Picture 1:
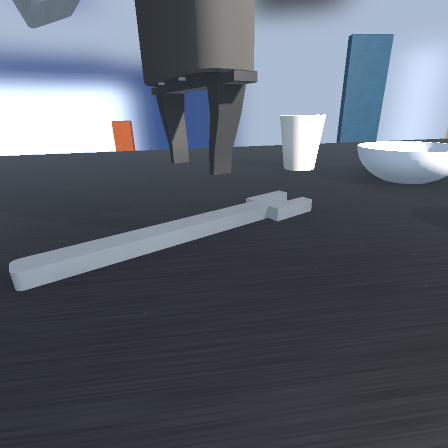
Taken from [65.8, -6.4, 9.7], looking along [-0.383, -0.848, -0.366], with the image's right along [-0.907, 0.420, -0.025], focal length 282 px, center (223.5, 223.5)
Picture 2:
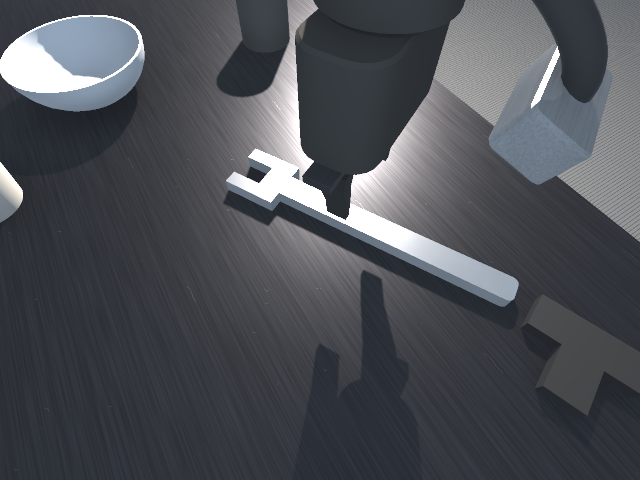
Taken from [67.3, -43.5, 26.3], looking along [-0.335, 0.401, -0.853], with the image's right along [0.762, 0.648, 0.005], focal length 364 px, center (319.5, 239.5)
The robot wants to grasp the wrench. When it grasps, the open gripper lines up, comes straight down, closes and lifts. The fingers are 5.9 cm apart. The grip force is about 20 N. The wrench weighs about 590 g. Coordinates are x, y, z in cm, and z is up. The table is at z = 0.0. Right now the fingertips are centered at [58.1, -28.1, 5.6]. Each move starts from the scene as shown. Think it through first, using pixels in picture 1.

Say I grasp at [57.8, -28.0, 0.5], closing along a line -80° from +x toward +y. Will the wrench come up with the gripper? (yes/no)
Open fingertips: [189, 216] and [224, 236]
Their height above the table: 0.5 cm
Way in: clear.
The fingers overlap it by 0.7 cm from their tips.
Width at the pads: 2.1 cm
Once gripped, the pads press on it head-on.
Weight: about 590 g
Center of mass: [204, 224], 0.1 cm horizontally from the middle of where it's gripped
The pads can hold that.
Answer: yes

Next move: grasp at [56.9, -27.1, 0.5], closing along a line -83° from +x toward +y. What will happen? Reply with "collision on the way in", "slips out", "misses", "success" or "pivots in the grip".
Open fingertips: [202, 217] and [238, 239]
Their height above the table: 0.5 cm
Way in: clear.
The fingers overlap it by 0.7 cm from their tips.
Width at the pads: 2.0 cm
Once gripped, the pads press on it head-on.
Weight: about 590 g
Center of mass: [204, 224], 0.8 cm horizontally from the middle of where it's gripped
The pads can hold that.
Answer: success

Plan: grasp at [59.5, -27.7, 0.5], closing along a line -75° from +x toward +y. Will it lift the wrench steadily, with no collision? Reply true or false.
Open fingertips: [170, 222] and [209, 242]
Their height above the table: 0.5 cm
Way in: clear.
The fingers overlap it by 0.8 cm from their tips.
Width at the pads: 2.1 cm
Once gripped, the pads press on it head-on.
Weight: about 590 g
Center of mass: [204, 224], 1.7 cm horizontally from the middle of where it's gripped
The pads can hold that.
Answer: true

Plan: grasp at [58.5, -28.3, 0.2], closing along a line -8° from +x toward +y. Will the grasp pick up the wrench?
Open fingertips: [163, 234] and [229, 225]
Their height above the table: 0.2 cm
Way in: a finger hits the wrench at [232, 211].
Answer: No
